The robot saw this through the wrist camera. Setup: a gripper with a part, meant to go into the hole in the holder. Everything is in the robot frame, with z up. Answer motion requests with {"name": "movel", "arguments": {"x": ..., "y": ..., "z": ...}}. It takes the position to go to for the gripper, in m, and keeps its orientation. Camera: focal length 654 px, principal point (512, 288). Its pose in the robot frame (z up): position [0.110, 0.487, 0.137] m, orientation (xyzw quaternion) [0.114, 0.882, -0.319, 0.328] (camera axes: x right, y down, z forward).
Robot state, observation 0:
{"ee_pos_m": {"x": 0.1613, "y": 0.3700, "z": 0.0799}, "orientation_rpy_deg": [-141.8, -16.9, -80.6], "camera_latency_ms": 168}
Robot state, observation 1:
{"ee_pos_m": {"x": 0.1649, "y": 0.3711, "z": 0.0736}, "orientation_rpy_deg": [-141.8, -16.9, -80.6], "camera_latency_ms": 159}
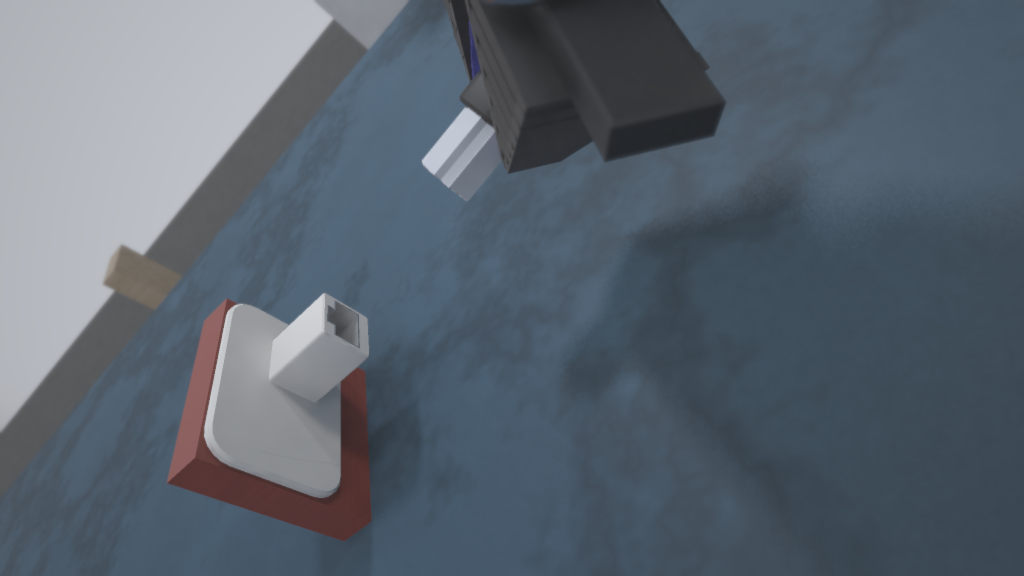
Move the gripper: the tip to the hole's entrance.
{"name": "movel", "arguments": {"x": 0.2102, "y": 0.3797, "z": 0.0614}}

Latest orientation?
[-141.8, -16.9, -80.6]

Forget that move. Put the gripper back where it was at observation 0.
{"name": "movel", "arguments": {"x": 0.1613, "y": 0.3700, "z": 0.0799}}
